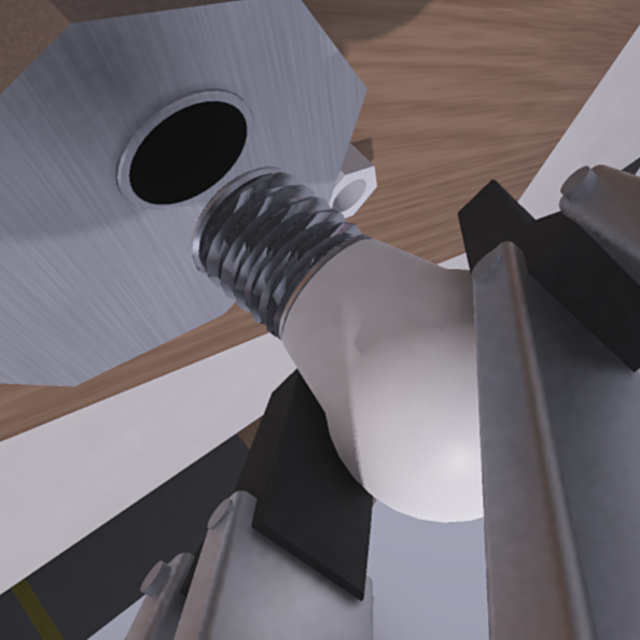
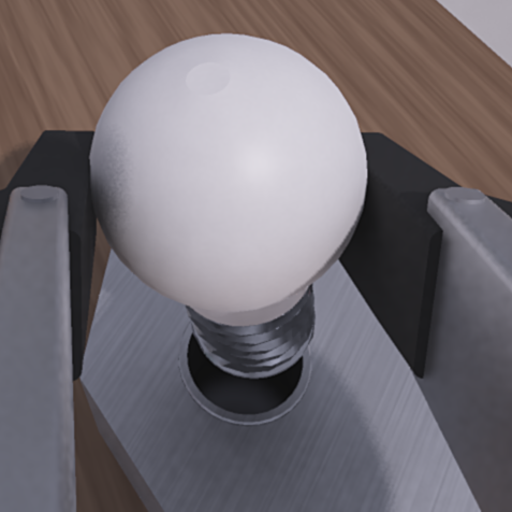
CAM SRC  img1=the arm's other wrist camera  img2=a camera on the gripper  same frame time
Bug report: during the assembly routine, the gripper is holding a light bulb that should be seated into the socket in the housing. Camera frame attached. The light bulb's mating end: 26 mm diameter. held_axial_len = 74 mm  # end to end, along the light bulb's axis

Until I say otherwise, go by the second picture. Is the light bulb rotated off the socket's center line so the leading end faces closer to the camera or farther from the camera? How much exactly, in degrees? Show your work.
Leading end at [253, 320]
50 mm back along its center line: [227, 183]
If it were straight, that would be at [266, 178]
The difference has a component of 7.4 px closer to the camera
At about 5.1 px/mm, that's 7.4 / 5.1 = 1.5 mm
Its tail end leans asin(1.5 / 50) = 2° that way, so its leading end points farther from the camera
=> Farther, 2°
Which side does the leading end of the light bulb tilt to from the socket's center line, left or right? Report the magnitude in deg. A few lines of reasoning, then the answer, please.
Leading end at [253, 320]
50 mm back along its center line: [227, 183]
If it were straight, that would be at [266, 178]
The difference has a component of 38.4 px left
At about 6.38 px/mm, that's 38.4 / 6.38 = 6.0 mm
Its tail end leans asin(6.0 / 50) = 7° that way, so its leading end points right
=> Right, 7°
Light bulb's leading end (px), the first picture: [242, 219]
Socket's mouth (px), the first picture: [191, 154]
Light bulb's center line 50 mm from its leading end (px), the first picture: [434, 379]
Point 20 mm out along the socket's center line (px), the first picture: [251, 219]
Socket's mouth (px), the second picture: [244, 355]
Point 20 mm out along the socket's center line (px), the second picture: [247, 316]
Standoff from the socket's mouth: 18.7 mm
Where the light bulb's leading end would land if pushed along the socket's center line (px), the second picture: [249, 356]
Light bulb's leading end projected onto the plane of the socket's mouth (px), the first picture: [187, 158]
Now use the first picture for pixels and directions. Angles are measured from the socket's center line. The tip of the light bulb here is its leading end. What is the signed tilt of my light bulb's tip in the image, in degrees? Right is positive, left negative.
-6°
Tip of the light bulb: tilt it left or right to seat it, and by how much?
Right by 6°
